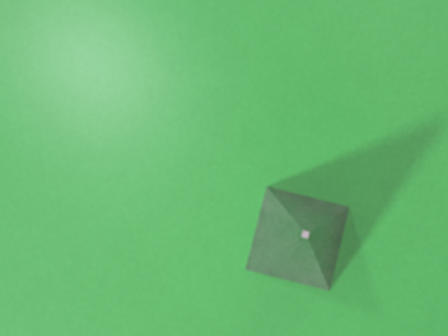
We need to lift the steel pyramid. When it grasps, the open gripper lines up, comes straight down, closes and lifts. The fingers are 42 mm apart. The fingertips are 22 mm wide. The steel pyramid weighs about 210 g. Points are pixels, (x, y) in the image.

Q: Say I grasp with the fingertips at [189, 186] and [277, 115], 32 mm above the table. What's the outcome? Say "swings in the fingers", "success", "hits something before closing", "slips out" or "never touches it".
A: never touches it
